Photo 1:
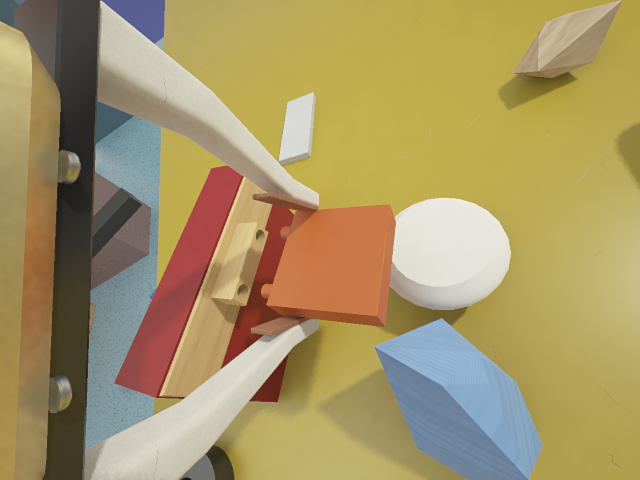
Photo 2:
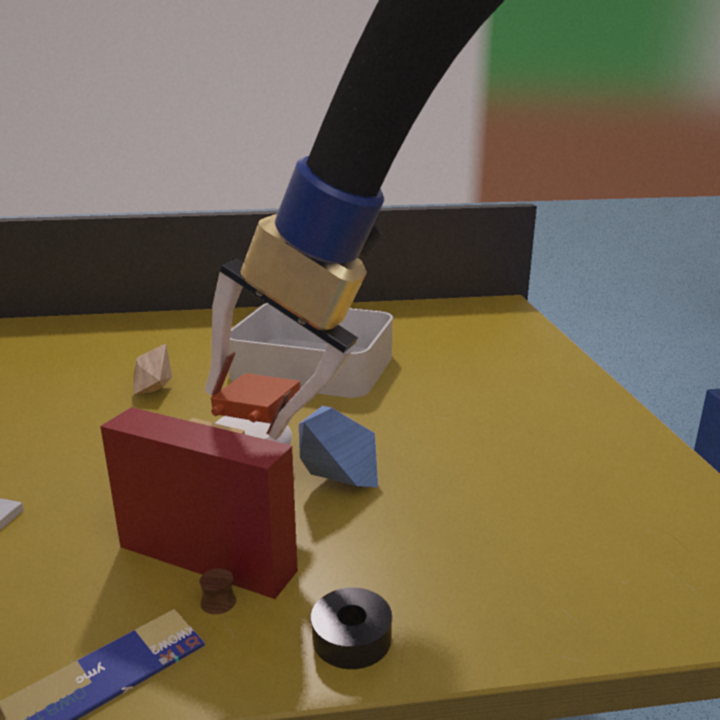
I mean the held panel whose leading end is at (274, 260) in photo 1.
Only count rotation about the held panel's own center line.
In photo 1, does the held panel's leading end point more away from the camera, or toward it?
Away

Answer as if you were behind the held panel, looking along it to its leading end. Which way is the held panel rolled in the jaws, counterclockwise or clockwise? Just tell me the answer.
Clockwise
